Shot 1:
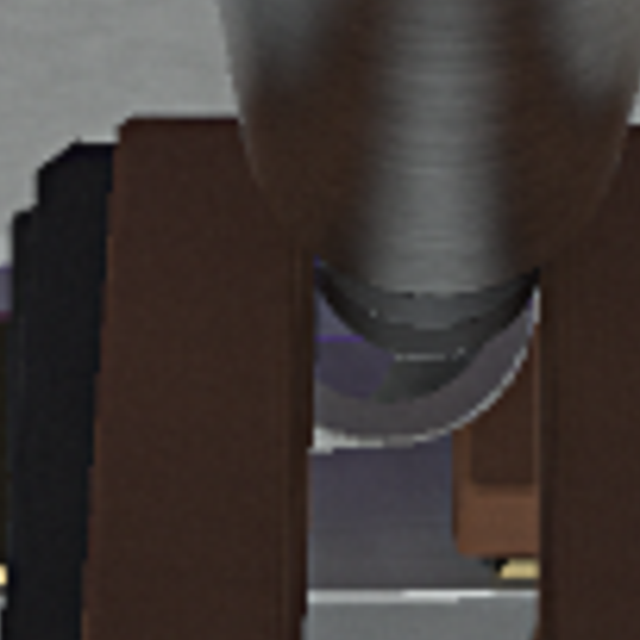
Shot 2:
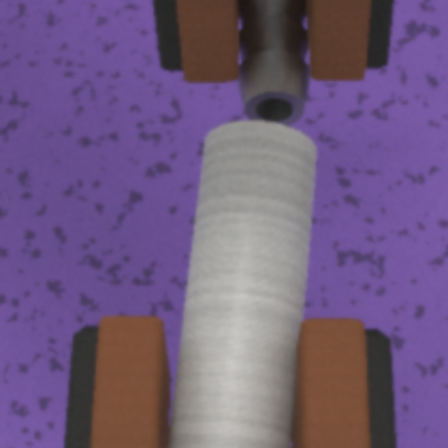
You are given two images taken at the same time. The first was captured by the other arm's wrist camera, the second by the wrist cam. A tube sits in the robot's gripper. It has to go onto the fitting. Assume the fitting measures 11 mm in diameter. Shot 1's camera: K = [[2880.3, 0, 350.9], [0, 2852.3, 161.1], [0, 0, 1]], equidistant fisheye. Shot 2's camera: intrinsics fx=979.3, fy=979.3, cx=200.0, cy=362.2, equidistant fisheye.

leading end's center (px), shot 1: (385, 291)
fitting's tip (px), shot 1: (425, 275)
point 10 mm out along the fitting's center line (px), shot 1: (423, 319)
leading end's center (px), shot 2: (261, 145)
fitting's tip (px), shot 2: (274, 109)
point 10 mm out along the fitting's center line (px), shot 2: (275, 167)
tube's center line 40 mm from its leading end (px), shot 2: (231, 428)
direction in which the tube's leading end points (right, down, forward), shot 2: [0.11, -0.97, 0.23]
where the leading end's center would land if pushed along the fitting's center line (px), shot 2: (260, 112)
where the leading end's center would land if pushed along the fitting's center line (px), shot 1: (385, 264)
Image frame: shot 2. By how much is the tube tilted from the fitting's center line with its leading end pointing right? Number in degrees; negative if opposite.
6
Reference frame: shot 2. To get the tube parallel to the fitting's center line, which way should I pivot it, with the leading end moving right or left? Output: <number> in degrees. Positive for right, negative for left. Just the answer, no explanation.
-6
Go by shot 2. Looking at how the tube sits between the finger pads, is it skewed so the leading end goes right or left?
right
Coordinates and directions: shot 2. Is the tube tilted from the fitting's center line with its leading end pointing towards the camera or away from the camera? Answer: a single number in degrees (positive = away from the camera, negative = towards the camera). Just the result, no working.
-9
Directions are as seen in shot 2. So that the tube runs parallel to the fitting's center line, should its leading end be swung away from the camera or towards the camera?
away
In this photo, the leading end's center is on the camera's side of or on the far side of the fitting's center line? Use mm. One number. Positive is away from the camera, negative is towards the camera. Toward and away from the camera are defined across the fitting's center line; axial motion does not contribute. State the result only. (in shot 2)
1
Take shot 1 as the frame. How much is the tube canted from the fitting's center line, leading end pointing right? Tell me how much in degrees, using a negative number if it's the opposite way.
5
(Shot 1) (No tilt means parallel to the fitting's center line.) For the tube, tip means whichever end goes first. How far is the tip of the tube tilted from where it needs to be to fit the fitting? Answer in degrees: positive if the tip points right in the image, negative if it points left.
+5°
